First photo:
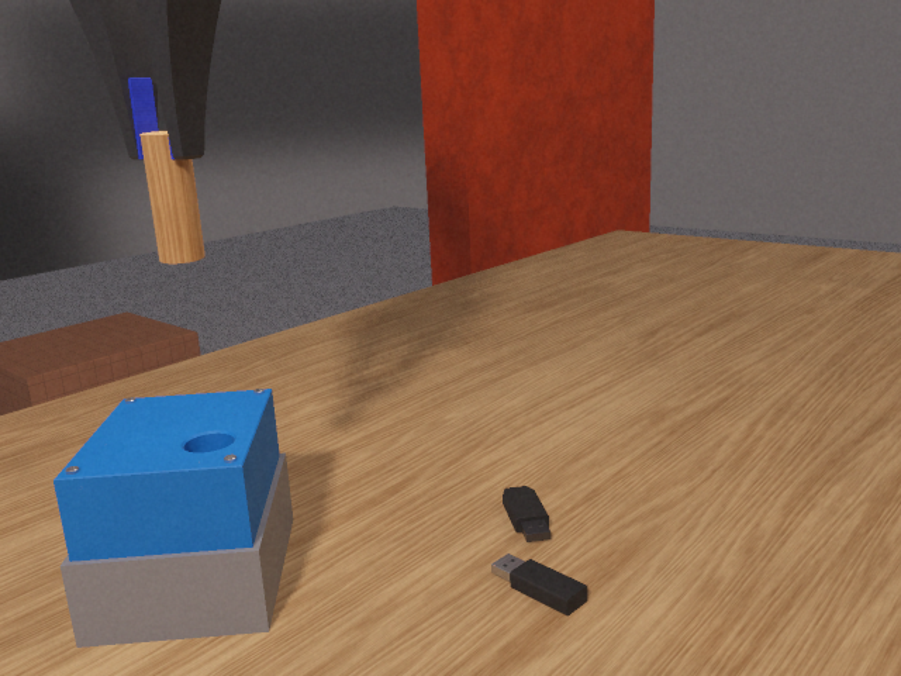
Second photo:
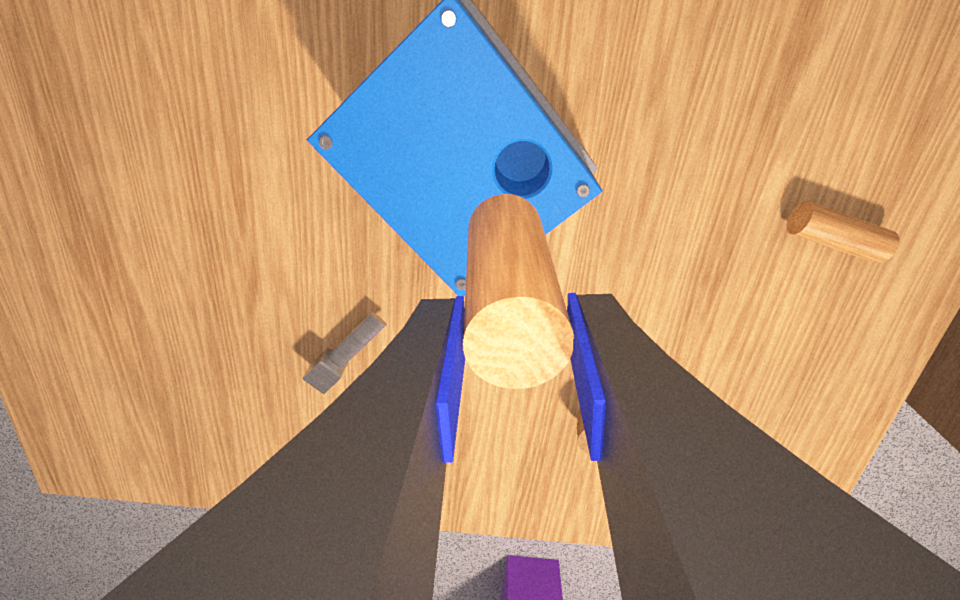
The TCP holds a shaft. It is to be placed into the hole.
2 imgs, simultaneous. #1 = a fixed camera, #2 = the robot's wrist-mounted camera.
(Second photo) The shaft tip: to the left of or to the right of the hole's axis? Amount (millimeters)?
Left, 6.7 mm
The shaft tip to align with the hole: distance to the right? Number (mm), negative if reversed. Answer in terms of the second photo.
+6.7
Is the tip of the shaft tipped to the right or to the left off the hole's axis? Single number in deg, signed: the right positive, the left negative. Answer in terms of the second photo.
-2
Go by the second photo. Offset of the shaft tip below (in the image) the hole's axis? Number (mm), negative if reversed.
-4.3
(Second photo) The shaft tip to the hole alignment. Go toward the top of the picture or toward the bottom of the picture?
Down
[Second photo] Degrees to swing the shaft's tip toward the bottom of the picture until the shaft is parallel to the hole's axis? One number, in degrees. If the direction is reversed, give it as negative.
+2
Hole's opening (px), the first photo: [208, 441]
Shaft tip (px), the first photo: [182, 258]
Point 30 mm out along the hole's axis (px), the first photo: [199, 373]
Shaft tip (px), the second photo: [504, 229]
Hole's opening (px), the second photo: [522, 169]
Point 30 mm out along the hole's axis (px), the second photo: [524, 192]
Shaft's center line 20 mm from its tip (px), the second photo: [509, 265]
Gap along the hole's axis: 76.7 mm
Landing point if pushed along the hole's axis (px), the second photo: [504, 157]
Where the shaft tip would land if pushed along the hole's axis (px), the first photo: [207, 434]
